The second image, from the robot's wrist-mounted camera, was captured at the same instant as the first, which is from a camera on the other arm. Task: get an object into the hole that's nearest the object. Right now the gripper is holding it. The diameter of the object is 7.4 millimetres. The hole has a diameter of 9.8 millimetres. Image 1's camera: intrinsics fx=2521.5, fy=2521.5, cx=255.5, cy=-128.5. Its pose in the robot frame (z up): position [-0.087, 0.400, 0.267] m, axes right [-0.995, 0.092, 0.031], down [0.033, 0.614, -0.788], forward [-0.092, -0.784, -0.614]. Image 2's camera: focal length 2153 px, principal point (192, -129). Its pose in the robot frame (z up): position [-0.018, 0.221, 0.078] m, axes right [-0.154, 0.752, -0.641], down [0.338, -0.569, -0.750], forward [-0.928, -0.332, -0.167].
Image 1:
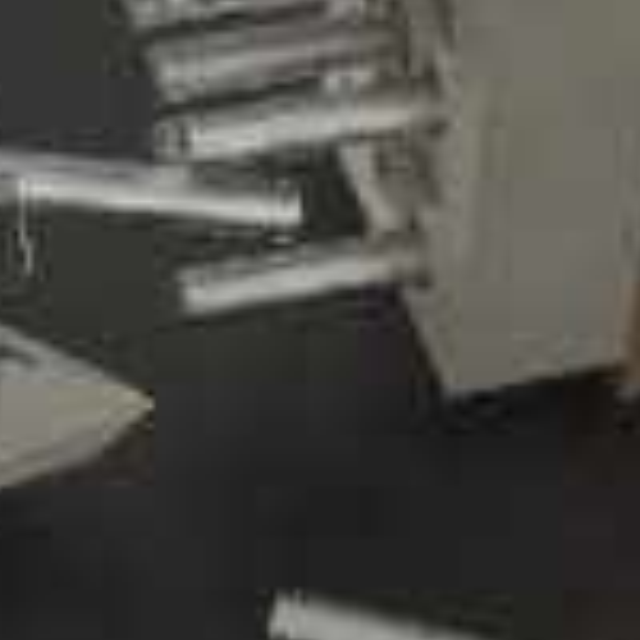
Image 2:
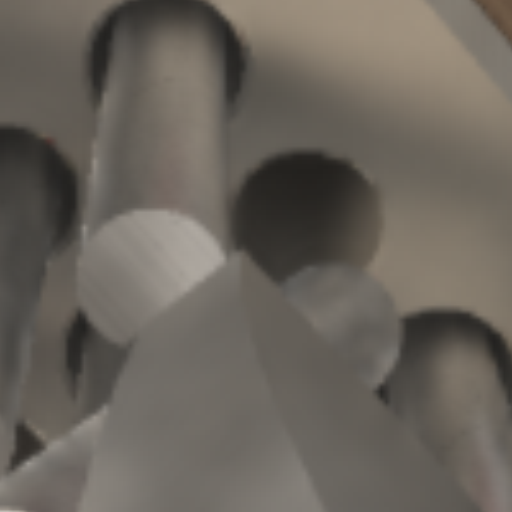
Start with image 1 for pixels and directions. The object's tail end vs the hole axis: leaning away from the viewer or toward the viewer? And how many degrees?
14.5° toward
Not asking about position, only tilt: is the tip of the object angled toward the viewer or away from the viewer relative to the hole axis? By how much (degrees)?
14.5° away
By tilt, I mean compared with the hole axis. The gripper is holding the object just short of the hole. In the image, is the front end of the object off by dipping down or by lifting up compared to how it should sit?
down
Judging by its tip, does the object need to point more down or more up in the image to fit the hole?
up
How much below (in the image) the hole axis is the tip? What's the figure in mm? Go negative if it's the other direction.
0.6
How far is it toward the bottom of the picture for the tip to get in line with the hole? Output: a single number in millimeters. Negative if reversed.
-0.6
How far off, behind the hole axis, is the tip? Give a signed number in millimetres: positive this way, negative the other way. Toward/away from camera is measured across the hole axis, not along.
-2.0
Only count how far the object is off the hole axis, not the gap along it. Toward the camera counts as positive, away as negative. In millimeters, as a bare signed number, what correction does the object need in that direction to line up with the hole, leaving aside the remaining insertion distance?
-2.0
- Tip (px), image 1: (287, 210)
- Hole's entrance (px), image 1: (424, 179)
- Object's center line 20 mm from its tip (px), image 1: (144, 194)
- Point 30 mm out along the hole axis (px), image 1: (203, 221)
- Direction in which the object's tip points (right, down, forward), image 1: [0.89, 0.15, 0.42]
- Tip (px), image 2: (334, 330)
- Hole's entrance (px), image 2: (307, 227)
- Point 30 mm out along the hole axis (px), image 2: (332, 459)
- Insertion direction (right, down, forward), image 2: [0.01, -0.23, 0.97]
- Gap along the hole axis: 19.4 mm
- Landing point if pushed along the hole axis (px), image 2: (318, 198)
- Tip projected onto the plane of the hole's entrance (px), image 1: (429, 183)
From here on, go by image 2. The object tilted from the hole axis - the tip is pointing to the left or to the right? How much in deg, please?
12.0° right
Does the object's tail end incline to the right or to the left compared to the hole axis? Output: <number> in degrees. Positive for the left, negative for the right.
12.0
